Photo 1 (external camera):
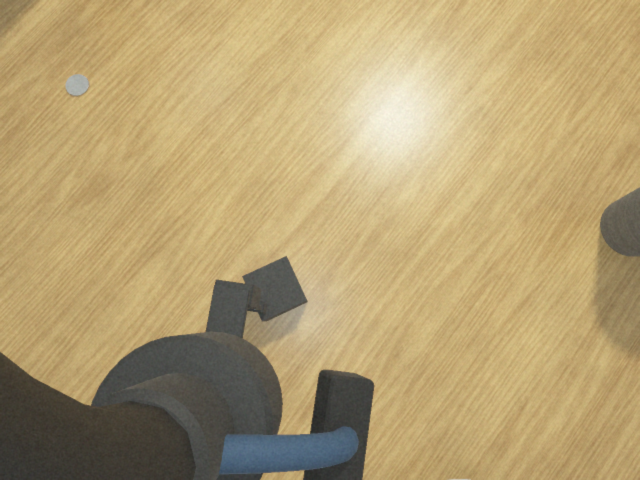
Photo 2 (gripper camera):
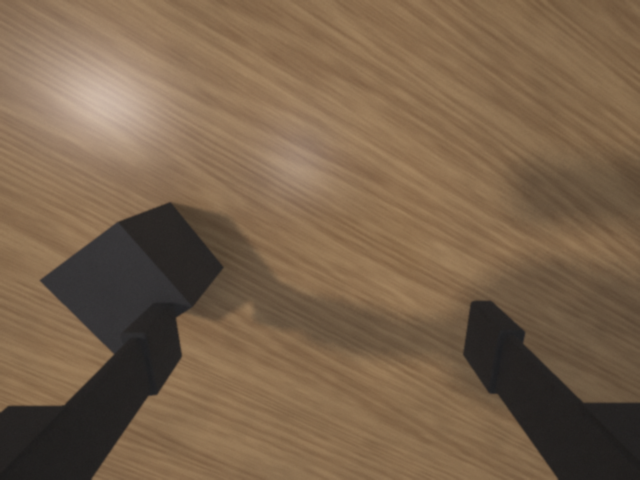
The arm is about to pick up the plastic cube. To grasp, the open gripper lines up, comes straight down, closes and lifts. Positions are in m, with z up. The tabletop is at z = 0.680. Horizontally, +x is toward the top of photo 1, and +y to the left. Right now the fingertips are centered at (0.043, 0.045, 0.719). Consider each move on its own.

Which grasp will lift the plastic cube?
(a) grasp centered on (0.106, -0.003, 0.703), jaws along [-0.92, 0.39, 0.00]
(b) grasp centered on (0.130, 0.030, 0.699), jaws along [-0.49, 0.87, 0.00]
(b)

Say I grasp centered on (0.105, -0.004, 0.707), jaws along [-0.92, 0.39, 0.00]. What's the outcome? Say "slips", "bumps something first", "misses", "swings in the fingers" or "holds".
slips

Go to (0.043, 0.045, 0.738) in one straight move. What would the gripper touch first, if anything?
Nothing

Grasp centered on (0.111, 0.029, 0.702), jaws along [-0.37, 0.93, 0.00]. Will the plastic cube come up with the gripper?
Yes

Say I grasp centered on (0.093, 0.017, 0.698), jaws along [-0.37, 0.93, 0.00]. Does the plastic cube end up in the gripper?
Yes.

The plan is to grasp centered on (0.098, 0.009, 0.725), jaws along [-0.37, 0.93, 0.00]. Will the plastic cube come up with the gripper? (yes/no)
no

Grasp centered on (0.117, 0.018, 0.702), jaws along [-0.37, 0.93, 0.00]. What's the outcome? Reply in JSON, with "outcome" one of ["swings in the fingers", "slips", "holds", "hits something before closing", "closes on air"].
{"outcome": "holds"}

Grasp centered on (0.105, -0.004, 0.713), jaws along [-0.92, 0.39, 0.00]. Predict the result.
A finger catches its edge, and pushes it aside.

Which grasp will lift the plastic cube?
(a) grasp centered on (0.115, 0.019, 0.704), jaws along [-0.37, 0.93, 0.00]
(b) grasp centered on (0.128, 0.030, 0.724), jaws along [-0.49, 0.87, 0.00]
(a)

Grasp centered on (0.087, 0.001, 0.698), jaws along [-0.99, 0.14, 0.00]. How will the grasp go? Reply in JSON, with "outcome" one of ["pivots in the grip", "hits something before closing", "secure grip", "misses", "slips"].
{"outcome": "slips"}

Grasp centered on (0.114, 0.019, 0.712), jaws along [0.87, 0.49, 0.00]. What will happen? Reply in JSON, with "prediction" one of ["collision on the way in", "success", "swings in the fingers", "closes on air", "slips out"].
{"prediction": "success"}

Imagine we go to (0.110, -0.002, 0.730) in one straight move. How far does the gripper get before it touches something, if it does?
All the way

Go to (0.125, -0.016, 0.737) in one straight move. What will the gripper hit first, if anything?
Nothing
